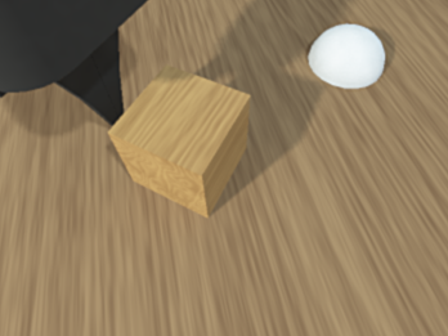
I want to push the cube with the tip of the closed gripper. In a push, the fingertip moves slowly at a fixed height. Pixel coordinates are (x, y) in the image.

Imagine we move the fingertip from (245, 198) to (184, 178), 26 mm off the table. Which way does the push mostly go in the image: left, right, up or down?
left

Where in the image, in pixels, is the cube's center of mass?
(187, 141)

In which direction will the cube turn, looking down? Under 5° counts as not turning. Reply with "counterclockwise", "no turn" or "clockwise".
clockwise
